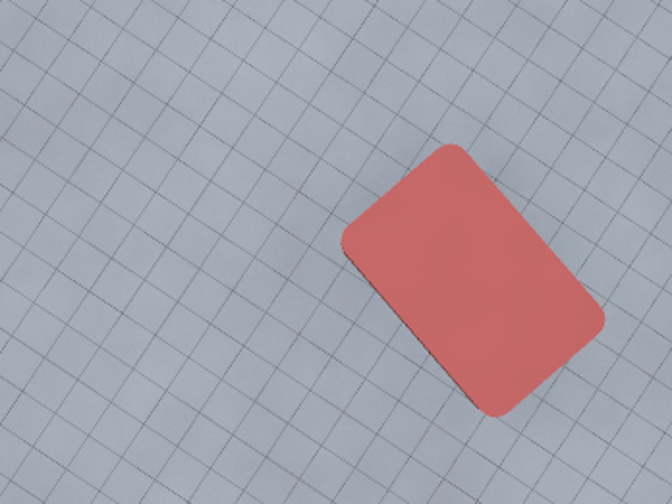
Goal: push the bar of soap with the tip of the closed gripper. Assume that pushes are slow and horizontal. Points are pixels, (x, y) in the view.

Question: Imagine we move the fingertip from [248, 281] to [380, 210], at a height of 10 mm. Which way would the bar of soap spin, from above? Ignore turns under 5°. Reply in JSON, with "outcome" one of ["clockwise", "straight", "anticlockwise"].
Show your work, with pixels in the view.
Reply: In the view, it goes mostly right.
The center of mass is at [470, 280].
The push's line passes above the center of mass.
Pushing right, above the center of mass, turns it clockwise.
Answer: {"outcome": "clockwise"}
